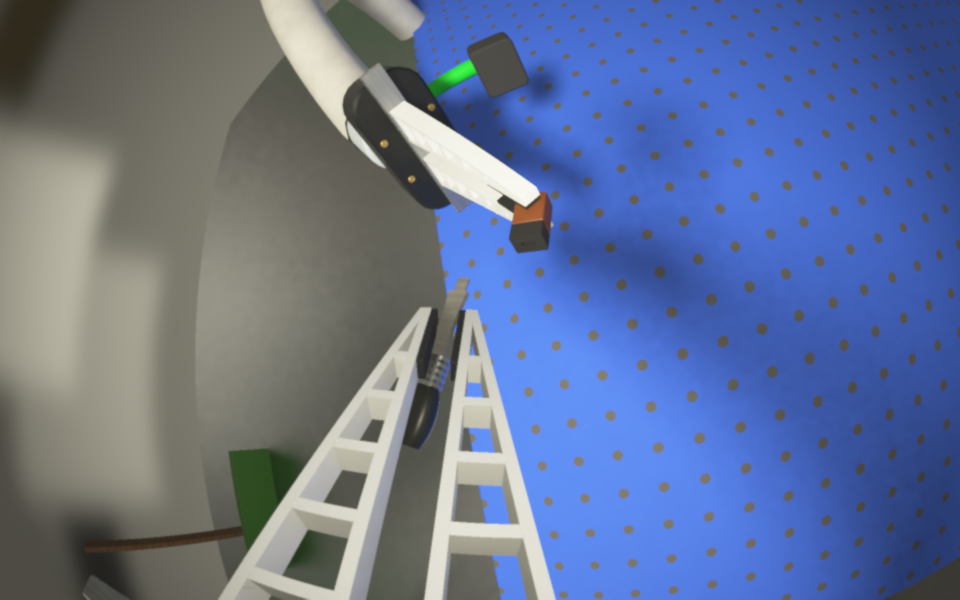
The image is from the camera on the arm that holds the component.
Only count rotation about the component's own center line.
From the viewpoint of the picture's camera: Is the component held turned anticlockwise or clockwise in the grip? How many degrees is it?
anticlockwise, 25.7°
